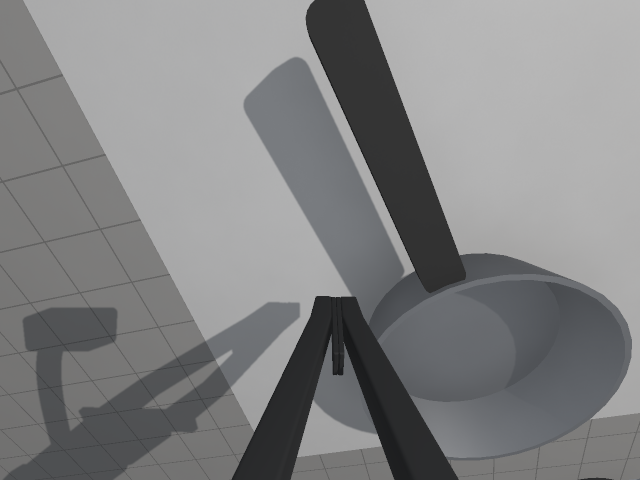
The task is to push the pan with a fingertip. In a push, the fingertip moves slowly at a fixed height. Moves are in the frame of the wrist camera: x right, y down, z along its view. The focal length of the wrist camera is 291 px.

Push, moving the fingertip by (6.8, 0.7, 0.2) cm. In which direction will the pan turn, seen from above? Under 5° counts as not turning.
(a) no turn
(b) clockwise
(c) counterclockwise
b
